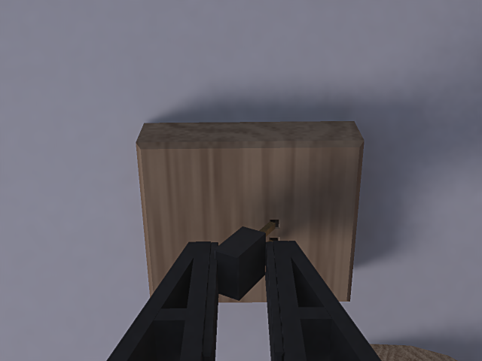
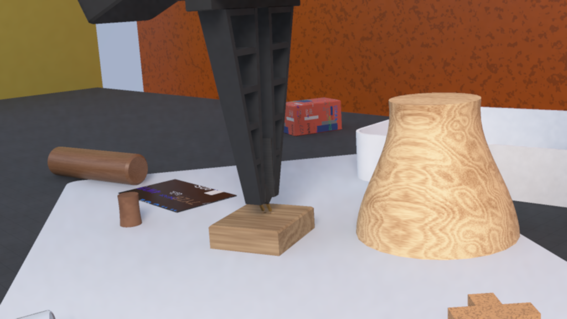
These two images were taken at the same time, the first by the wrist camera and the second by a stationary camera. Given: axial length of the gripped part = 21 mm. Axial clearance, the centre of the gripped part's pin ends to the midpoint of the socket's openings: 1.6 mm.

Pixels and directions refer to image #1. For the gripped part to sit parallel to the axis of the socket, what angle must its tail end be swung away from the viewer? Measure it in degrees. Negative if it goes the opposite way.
5.5
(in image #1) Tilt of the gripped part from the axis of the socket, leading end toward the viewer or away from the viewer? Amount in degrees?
5.5 degrees away
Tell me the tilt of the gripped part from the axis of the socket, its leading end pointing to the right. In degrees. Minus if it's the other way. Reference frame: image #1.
30.4
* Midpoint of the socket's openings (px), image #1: (274, 232)
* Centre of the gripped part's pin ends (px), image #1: (272, 234)
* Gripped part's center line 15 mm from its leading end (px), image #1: (240, 262)
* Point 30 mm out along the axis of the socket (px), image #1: (282, 309)
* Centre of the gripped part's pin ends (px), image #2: (266, 210)
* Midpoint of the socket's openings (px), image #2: (268, 212)
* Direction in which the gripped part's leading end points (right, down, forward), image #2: [0.29, 0.73, 0.61]
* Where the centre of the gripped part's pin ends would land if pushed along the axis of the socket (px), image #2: (267, 212)
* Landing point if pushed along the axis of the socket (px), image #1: (272, 230)
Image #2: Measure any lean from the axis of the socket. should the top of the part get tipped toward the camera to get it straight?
no
